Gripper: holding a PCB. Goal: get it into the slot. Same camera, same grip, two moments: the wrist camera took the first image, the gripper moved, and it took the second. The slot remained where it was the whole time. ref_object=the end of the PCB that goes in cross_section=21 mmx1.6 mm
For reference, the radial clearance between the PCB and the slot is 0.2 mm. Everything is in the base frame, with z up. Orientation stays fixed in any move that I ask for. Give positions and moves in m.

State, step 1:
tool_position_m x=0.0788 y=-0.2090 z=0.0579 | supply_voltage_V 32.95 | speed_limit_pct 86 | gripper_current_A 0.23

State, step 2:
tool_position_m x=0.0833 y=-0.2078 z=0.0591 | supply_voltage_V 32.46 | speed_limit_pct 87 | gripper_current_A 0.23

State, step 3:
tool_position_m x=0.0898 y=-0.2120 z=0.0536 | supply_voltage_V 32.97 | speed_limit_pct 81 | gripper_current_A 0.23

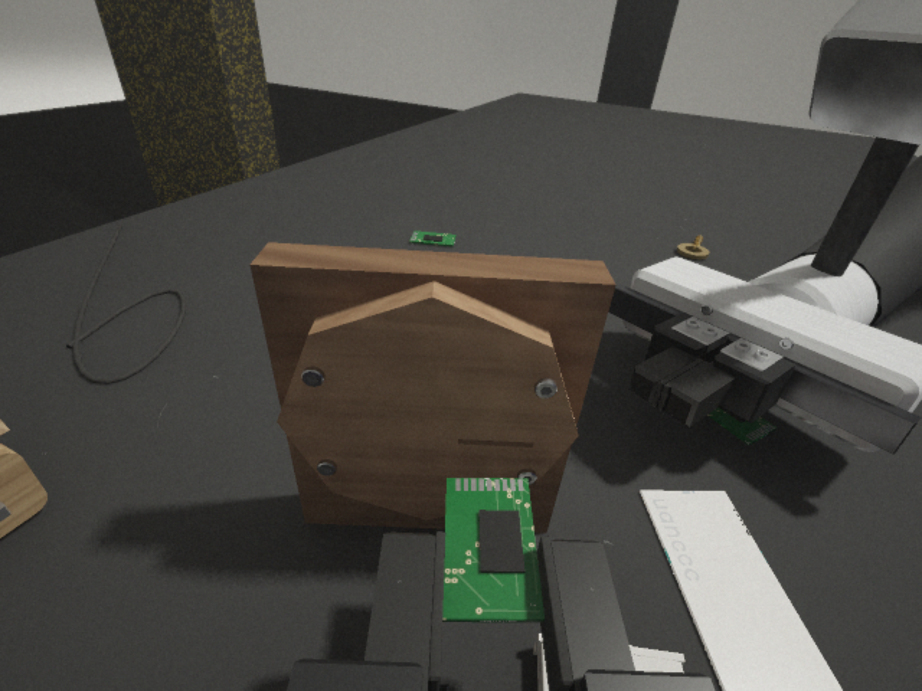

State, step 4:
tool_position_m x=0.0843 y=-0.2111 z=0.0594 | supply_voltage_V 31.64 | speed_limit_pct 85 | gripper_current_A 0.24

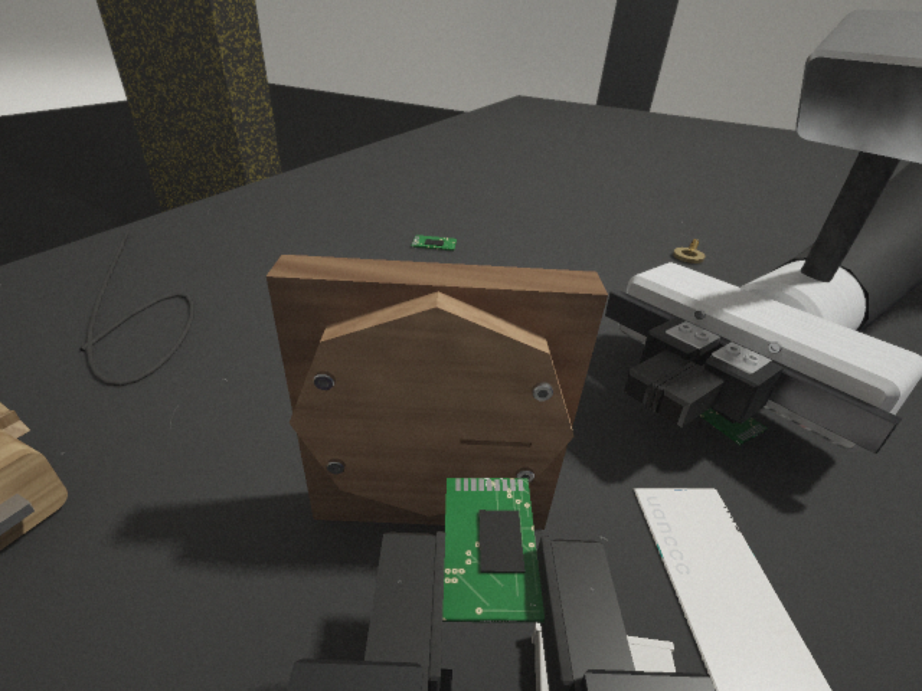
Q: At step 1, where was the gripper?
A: x=0.0788 y=-0.2090 z=0.0579

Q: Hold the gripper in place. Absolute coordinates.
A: x=0.0843 y=-0.2111 z=0.0594

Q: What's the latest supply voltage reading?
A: 31.64 V
